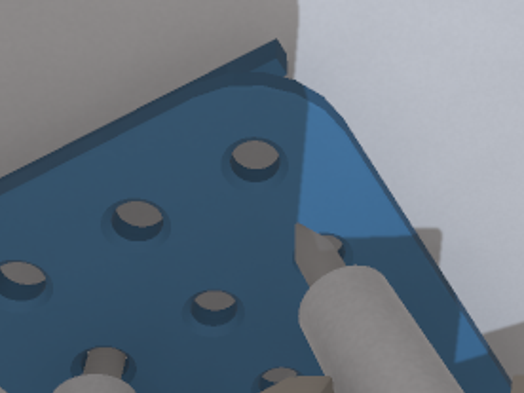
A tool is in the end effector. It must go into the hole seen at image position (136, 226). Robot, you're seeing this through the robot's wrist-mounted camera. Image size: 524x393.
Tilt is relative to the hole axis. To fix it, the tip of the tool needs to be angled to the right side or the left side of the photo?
It needs to be angled to the right side.
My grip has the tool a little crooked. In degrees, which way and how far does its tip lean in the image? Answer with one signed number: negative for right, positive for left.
15°
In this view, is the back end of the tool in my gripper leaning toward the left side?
No
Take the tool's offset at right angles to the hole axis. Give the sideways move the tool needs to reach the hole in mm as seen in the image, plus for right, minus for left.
-22.2 mm
